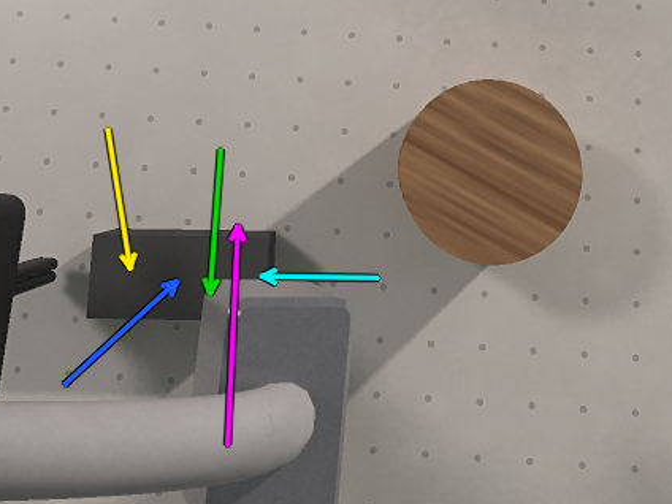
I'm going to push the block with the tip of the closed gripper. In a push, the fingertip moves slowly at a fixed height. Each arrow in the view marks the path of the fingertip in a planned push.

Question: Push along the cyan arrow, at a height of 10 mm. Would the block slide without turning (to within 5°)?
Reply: Yes.
